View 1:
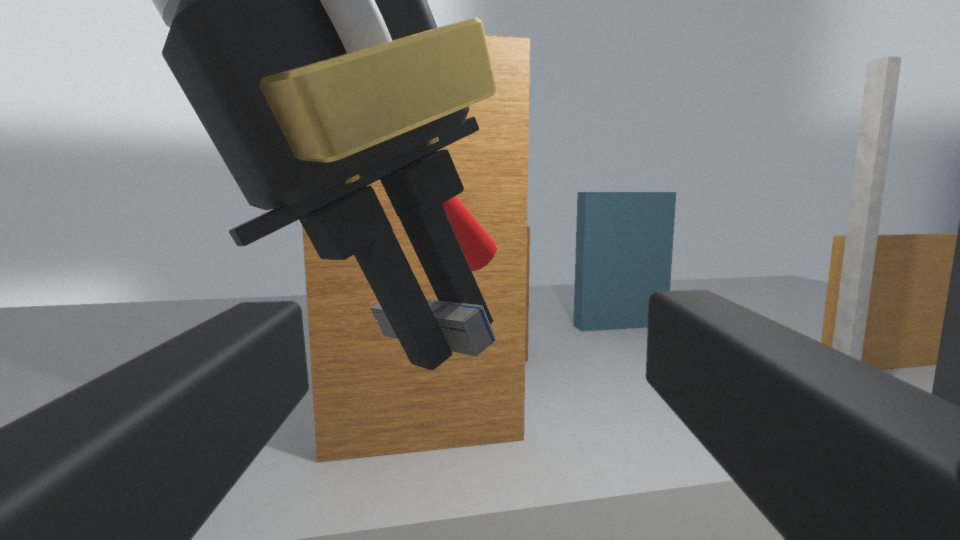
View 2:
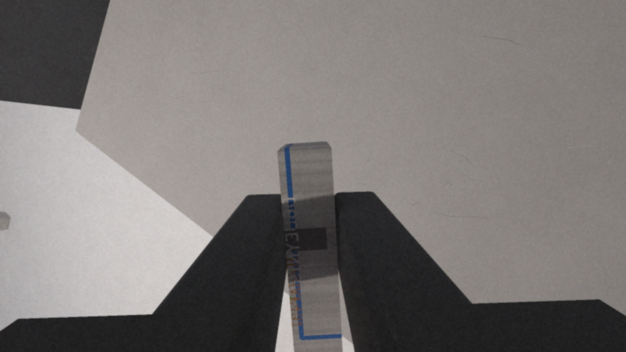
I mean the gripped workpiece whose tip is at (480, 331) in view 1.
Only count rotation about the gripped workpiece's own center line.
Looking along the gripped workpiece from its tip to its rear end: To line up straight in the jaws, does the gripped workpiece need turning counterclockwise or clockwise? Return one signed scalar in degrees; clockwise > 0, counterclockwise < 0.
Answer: -1

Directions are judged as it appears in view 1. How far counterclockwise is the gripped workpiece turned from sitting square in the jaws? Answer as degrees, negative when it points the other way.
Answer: -1
